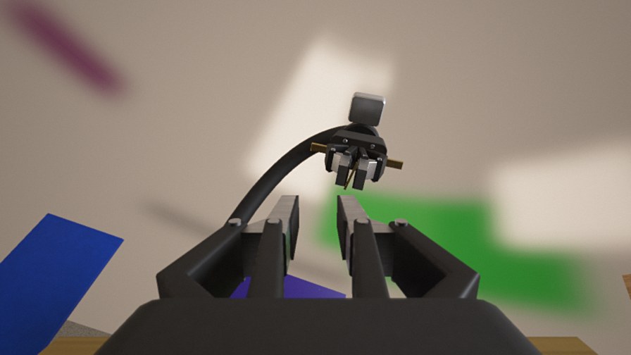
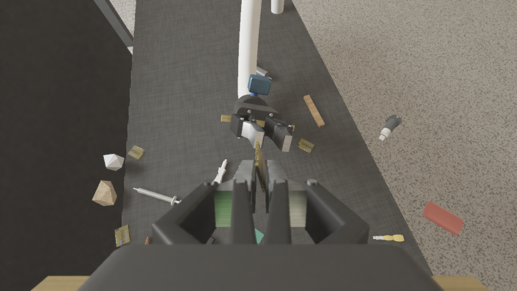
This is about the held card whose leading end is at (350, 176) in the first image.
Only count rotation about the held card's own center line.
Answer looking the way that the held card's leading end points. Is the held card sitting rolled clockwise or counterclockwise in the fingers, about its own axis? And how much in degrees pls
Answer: Counterclockwise, 13°

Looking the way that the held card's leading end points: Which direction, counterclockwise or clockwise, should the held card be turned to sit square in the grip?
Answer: Clockwise

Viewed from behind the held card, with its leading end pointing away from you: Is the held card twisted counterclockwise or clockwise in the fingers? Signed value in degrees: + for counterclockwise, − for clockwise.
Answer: 13

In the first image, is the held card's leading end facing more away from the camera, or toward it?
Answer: Toward

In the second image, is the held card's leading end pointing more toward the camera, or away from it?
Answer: Away
